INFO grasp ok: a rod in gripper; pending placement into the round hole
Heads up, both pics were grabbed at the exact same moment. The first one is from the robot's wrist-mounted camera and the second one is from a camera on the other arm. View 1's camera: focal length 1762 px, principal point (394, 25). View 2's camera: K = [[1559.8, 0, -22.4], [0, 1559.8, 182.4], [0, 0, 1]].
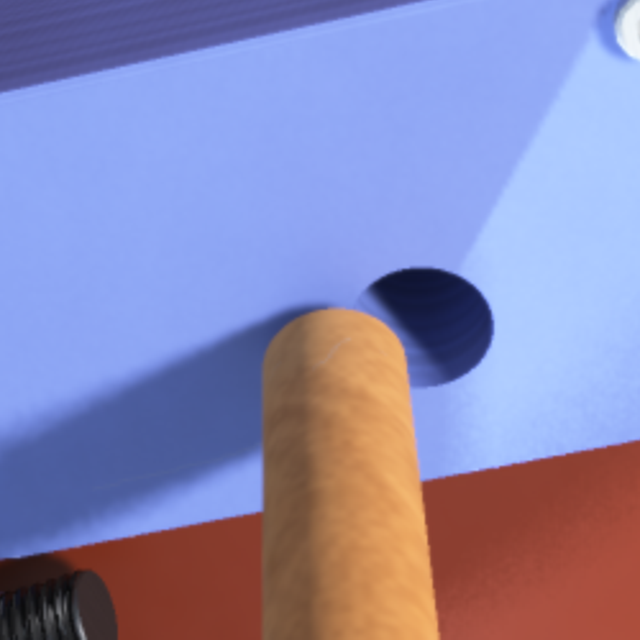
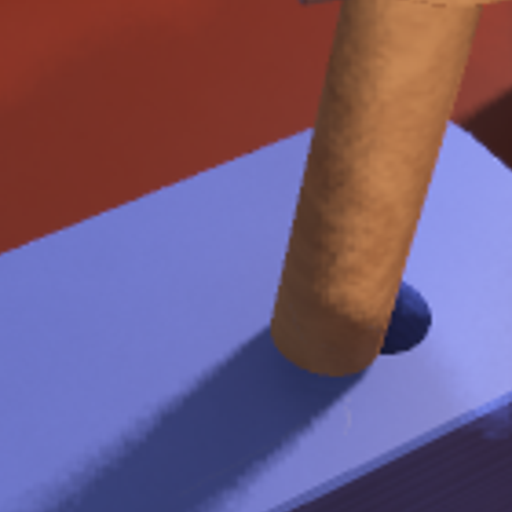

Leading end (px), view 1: (334, 368)
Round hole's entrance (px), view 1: (420, 328)
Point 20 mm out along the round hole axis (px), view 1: (425, 478)
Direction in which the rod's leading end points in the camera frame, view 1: [-0.07, -0.44, 0.90]
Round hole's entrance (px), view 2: (374, 312)
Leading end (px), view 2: (325, 333)
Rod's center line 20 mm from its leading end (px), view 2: (357, 209)
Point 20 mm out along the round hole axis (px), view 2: (399, 192)
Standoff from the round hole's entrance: 1.9 mm
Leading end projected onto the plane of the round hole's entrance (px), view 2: (323, 344)
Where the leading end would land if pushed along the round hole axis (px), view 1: (335, 354)

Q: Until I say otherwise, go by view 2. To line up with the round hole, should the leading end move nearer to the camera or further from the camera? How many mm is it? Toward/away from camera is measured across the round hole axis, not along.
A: Further, 6.5 mm

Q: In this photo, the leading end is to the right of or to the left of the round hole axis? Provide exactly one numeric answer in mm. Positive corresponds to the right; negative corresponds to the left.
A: -5.1

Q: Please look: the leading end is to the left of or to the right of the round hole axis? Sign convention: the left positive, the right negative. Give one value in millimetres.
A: 5.1

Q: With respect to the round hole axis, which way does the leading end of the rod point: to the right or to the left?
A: Left

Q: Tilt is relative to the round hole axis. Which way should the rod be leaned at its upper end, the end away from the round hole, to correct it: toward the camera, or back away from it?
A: Toward the camera

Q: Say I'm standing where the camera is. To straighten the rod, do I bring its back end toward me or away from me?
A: Toward

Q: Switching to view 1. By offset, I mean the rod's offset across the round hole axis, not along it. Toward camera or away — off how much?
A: 3.0 mm away from the camera.

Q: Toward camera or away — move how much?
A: 3.0 mm toward the camera.
